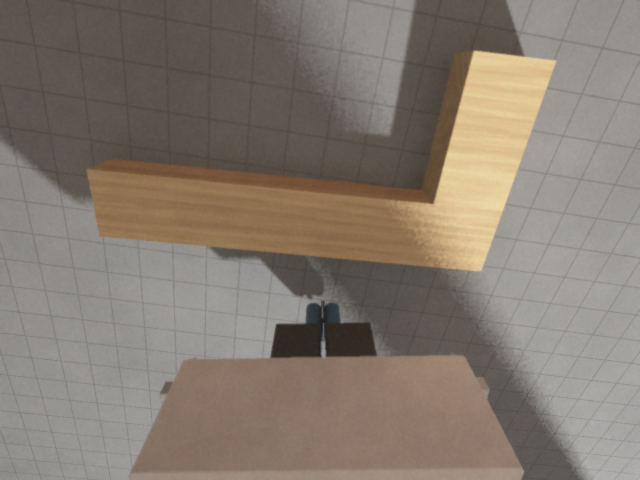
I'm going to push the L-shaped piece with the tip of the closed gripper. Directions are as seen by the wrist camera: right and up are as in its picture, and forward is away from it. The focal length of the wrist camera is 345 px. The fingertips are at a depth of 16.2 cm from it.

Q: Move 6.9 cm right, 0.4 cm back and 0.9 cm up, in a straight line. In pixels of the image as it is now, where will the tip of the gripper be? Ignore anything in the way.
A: [474, 293]

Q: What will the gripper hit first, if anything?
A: Nothing
